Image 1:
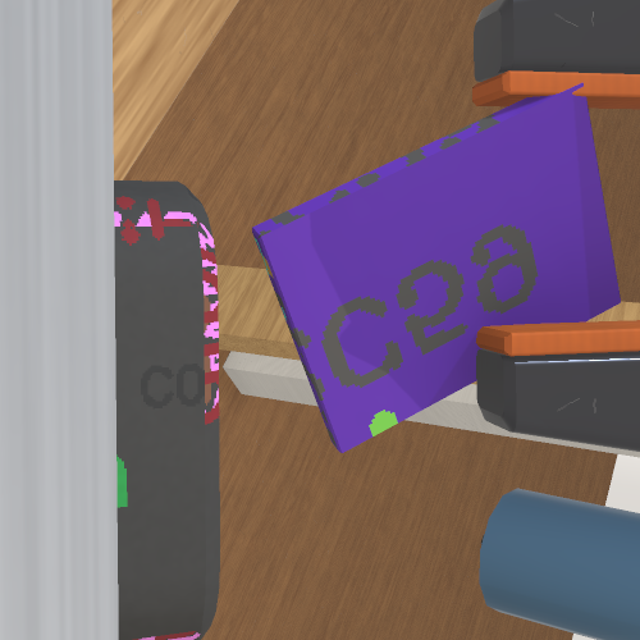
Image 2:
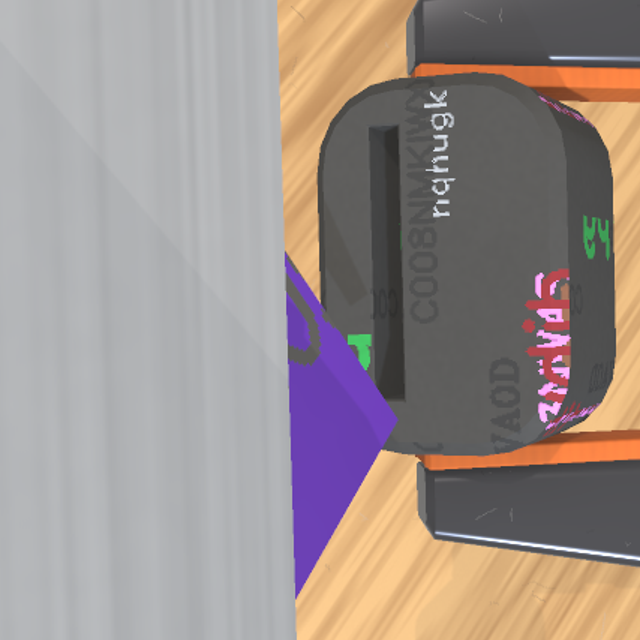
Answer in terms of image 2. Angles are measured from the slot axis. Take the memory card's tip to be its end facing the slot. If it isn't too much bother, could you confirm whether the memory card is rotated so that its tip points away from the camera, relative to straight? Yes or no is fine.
Yes

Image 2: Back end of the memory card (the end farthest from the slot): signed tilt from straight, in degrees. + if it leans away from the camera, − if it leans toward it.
-6.0°

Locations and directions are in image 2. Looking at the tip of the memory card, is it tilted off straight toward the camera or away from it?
Away

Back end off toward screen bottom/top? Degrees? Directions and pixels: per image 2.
Toward screen bottom, 24.8°

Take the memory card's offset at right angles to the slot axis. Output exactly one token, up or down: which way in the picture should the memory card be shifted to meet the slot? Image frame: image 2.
up

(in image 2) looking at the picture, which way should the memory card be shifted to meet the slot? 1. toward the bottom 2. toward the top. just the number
2

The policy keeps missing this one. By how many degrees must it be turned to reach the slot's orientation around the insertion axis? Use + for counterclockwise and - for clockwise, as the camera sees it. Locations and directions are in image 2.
-22.3°

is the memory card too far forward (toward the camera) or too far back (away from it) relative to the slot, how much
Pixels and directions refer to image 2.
too far back, 1.4 mm

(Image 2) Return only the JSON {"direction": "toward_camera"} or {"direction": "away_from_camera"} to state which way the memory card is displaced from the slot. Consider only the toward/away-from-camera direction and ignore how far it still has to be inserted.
{"direction": "away_from_camera"}

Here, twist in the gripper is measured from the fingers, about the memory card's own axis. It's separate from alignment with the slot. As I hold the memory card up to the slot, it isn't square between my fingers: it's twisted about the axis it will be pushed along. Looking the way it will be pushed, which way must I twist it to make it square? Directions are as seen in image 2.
Clockwise

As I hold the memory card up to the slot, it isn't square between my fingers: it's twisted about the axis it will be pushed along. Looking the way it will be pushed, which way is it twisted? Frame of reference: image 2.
Counterclockwise
